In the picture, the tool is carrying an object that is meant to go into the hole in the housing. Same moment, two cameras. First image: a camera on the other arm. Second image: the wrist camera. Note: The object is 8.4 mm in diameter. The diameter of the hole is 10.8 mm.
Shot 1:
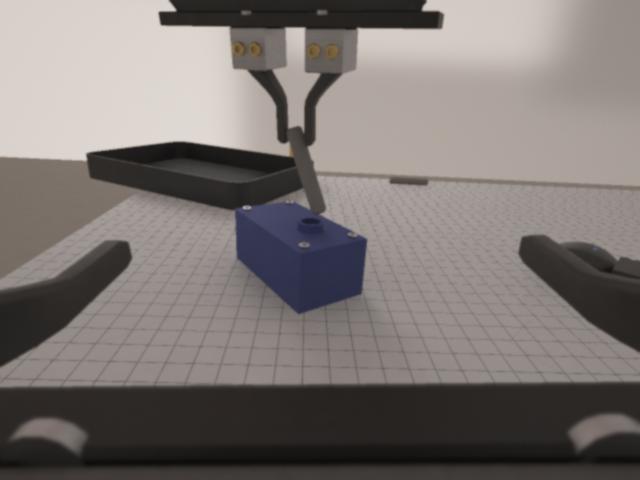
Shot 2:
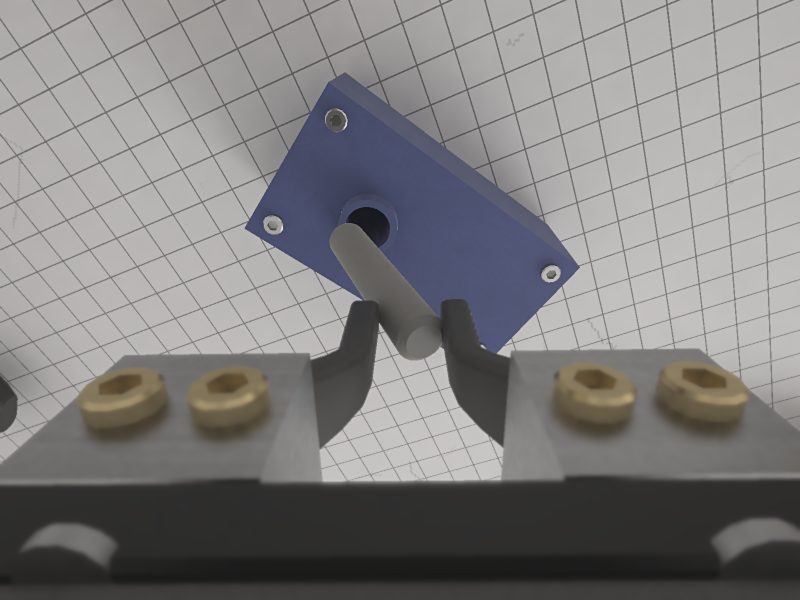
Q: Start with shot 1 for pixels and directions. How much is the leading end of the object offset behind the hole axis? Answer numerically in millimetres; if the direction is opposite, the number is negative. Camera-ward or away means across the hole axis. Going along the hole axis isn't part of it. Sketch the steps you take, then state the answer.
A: Shot 1: leading end at (319, 213), hole at (310, 221)
Shot 2: leading end at (346, 238), hole at (367, 228)
Let g be the gap along the axis, d the offset away from shot 1's camera, and s the offset to the right in shot 1
s ≈ 4.5 mm
In shot 1 it looks 4.5 mm out along the axis: 0.94 g + 0.33 d = 4.5
In shot 2 it looks 3.2 mm out along the axis: 0.35 g + 0.79 d + 0.51 s = 3.2
Solving: g = 5.2 mm, d = -1.2 mm
So: -1.2

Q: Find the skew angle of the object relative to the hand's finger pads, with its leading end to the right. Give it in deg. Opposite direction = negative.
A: 21

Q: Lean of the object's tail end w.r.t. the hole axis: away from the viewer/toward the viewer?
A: Away

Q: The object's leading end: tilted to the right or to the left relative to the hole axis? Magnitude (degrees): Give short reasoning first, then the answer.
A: Leading end at (319, 213)
30 mm back along its center line: (302, 157)
If it were straight, that would be at (322, 155)
The difference has a component of 20.4 px to the left
At about 1.99 px/mm, that's 20.4 / 1.99 = 10.3 mm
Its tail end leans asin(10.3 / 30) = 20° that way, so its leading end points to the right
So: 20° right

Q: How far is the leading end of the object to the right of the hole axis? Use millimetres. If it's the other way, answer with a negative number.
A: 4.5

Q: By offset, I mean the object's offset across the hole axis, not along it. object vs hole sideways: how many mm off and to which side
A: 4.5 mm, right

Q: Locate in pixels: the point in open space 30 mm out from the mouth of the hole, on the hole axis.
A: (313, 165)

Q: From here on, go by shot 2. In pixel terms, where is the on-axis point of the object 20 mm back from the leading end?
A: (373, 274)

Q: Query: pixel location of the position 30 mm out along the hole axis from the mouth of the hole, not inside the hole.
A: (356, 286)

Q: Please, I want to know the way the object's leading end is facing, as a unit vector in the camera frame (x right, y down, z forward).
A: [-0.36, -0.46, 0.81]

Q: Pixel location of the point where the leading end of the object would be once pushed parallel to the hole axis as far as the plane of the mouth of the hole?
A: (348, 230)

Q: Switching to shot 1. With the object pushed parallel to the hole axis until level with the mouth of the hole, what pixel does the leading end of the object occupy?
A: (319, 222)
